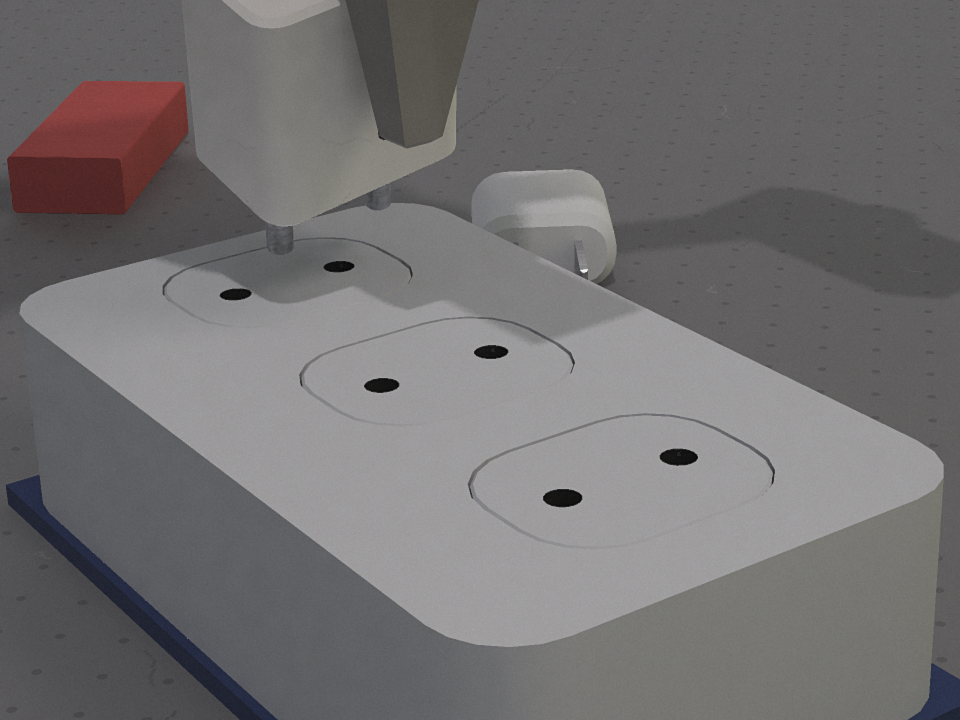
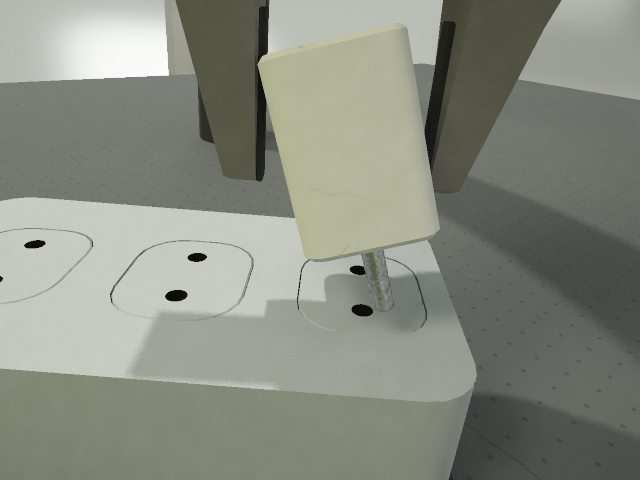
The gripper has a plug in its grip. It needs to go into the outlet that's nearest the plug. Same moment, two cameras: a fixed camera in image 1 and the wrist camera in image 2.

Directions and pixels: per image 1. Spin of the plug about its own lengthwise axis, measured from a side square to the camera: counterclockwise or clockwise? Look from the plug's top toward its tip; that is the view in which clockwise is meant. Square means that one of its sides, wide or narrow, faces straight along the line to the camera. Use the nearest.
counterclockwise
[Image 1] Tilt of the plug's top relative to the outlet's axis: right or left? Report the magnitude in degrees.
0°
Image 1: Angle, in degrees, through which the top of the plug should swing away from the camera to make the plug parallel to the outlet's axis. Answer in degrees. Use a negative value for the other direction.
+19
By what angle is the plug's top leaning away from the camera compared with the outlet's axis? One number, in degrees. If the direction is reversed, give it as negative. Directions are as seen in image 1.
-19
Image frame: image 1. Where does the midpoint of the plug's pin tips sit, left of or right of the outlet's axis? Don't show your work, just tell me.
right
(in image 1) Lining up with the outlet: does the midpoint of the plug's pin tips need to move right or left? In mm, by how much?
7.3 mm left
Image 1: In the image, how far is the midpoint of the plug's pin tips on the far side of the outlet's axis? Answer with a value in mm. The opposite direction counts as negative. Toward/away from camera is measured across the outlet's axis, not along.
+7.7
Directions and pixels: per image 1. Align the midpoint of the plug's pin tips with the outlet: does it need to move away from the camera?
no
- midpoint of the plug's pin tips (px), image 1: (329, 225)
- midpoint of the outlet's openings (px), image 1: (288, 280)
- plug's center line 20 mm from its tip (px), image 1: (325, 127)
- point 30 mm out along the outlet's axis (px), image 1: (275, 99)
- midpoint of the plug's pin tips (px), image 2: (379, 291)
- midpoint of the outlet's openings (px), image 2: (360, 288)
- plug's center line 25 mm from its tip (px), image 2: (357, 184)
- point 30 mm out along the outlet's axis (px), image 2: (375, 174)
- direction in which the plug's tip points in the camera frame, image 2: [0.22, 0.94, 0.28]
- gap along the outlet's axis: 5.9 mm
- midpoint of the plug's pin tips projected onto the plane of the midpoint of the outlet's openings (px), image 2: (376, 312)
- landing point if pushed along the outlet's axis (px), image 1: (331, 260)
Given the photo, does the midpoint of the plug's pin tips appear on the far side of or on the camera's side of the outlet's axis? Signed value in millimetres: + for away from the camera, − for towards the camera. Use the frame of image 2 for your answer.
-9.6
